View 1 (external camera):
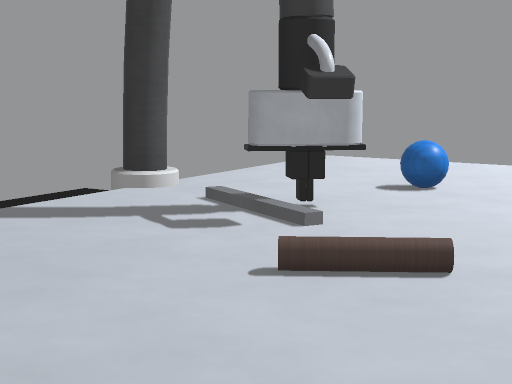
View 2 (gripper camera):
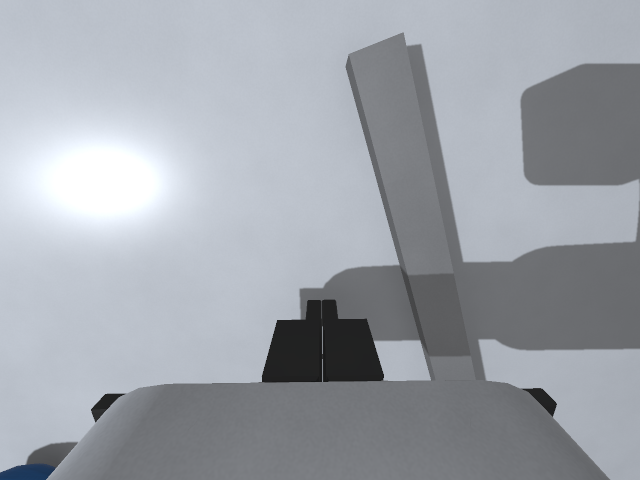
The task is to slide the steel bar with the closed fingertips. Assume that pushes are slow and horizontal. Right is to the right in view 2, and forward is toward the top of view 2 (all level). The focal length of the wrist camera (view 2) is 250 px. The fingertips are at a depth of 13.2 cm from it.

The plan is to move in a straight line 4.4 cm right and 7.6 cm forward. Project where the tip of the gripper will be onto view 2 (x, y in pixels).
[421, 165]

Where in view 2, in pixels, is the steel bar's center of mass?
[429, 286]

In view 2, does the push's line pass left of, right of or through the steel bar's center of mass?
Left of it

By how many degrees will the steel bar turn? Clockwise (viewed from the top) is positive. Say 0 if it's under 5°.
13

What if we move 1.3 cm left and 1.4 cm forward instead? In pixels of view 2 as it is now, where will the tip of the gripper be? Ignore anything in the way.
[296, 290]

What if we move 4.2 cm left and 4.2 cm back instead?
[248, 378]
